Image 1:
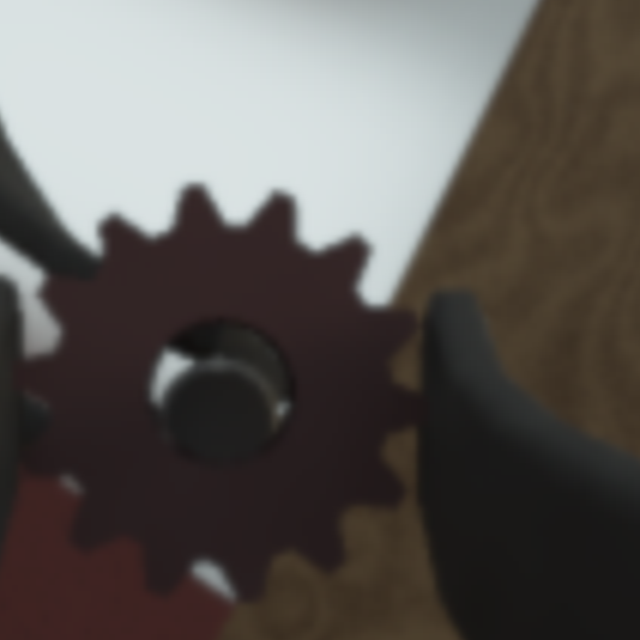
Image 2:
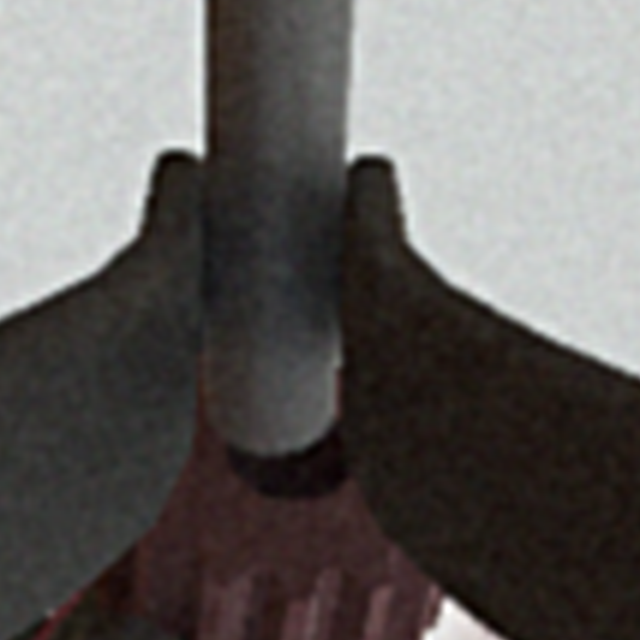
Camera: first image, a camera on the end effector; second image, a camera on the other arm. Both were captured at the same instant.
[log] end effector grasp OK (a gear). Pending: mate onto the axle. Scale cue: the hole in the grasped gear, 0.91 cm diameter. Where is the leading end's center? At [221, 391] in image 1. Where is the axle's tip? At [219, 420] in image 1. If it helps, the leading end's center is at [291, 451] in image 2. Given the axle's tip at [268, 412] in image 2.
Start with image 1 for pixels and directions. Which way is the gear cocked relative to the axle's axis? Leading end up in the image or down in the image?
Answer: Up
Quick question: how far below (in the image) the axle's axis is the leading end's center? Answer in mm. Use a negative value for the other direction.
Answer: -1.8
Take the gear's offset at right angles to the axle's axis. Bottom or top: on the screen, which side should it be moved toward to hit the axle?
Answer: bottom
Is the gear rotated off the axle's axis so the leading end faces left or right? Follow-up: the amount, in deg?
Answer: 0 degrees
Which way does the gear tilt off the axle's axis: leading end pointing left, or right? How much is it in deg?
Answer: 0 degrees
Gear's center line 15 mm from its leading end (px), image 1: [221, 393]
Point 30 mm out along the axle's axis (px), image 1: [219, 386]
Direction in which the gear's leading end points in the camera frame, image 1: [-0.04, 0.19, 0.98]
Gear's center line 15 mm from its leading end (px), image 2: [271, 574]
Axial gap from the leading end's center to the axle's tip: 3.1 mm
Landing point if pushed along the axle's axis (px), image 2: [292, 421]
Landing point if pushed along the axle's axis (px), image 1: [221, 394]
